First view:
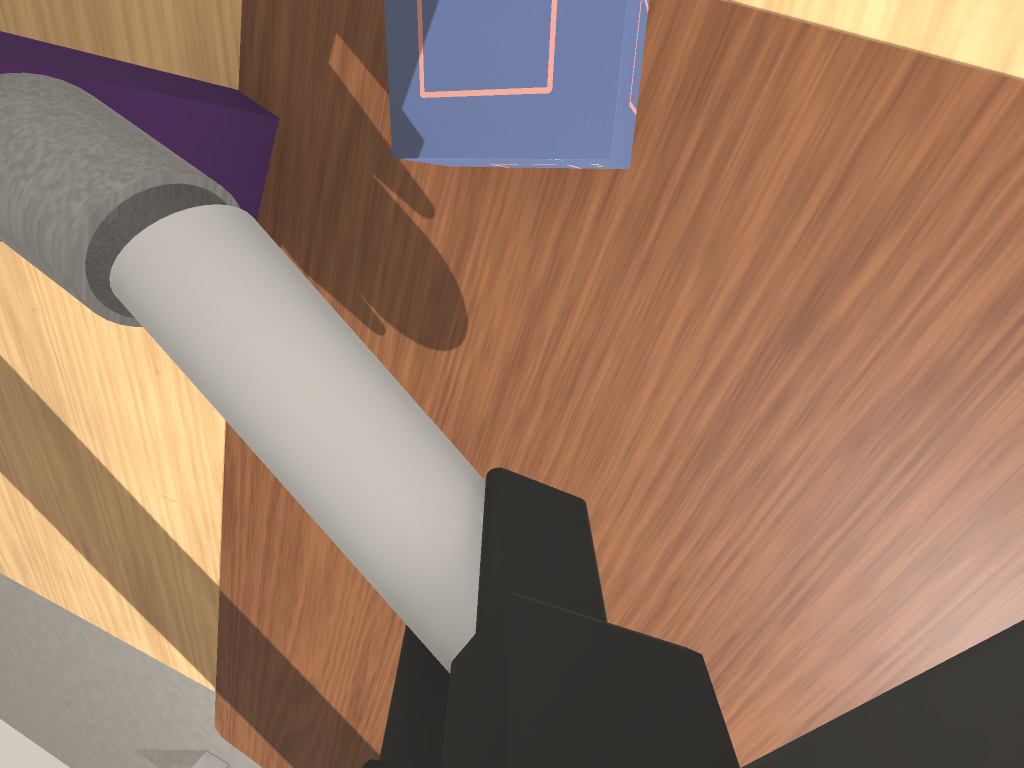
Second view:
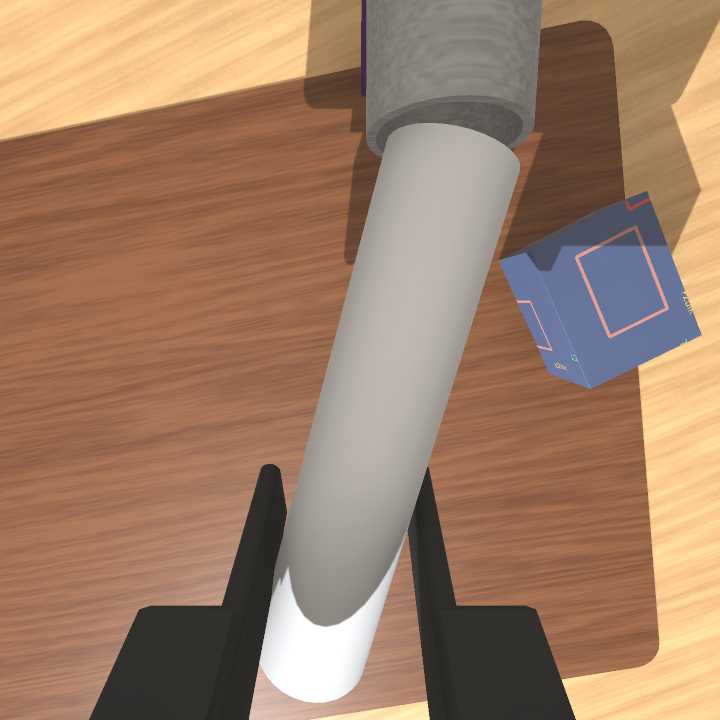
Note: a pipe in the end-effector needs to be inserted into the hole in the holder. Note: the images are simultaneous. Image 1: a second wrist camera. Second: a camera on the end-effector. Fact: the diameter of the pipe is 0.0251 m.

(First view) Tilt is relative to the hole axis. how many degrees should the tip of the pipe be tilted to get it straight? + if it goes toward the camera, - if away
-9°
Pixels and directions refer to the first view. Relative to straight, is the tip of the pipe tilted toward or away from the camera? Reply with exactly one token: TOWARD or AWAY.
TOWARD
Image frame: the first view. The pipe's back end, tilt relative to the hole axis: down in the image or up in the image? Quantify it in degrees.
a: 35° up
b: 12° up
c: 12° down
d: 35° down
c
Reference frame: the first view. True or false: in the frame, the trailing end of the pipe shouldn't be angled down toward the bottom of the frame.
True
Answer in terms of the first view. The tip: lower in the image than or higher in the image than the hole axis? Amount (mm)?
Higher, 1.5 mm
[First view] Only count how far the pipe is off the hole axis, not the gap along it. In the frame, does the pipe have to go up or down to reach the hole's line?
It has to go down in the frame.
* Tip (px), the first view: (192, 259)
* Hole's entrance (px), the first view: (171, 255)
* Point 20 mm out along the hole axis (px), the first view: (259, 319)
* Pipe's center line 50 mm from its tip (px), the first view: (383, 476)
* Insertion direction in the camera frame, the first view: [-0.81, -0.57, 0.11]
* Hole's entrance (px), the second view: (446, 138)
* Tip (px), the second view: (450, 160)
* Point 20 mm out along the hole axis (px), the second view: (442, 250)
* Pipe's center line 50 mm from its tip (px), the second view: (379, 409)
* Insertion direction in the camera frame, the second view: [0.00, -0.99, -0.15]
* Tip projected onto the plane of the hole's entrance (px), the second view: (451, 140)
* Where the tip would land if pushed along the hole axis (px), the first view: (177, 248)
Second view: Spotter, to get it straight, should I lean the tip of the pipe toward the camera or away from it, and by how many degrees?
Toward the camera, 4°
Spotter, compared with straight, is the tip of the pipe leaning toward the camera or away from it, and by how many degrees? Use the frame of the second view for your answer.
Away from the camera, 4°
